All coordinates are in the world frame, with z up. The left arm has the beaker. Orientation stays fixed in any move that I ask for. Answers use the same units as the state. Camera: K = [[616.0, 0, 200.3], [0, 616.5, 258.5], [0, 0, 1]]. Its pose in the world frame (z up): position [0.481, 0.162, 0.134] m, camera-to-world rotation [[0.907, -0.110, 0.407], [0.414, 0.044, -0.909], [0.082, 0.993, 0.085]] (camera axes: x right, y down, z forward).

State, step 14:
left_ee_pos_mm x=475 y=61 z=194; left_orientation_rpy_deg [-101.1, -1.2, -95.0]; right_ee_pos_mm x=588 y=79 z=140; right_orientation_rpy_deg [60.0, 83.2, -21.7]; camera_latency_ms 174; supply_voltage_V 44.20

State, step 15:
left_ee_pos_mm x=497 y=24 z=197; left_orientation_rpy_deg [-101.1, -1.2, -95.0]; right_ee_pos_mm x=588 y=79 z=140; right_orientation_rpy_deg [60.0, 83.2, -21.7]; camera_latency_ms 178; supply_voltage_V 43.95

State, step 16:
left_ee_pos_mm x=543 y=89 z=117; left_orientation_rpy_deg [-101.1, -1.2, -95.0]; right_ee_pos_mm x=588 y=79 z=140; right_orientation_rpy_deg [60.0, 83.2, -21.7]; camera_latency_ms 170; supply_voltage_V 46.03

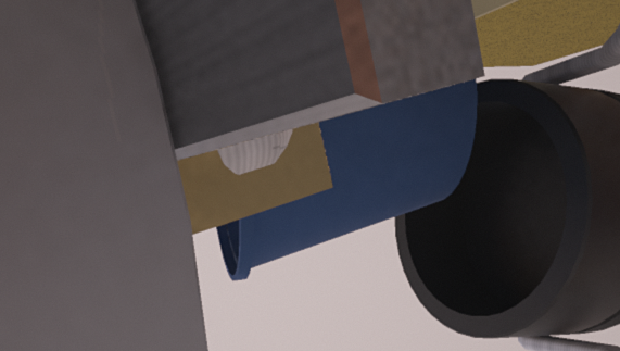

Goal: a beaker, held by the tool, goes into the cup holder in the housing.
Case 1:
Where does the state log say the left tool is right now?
x=543 y=89 z=117
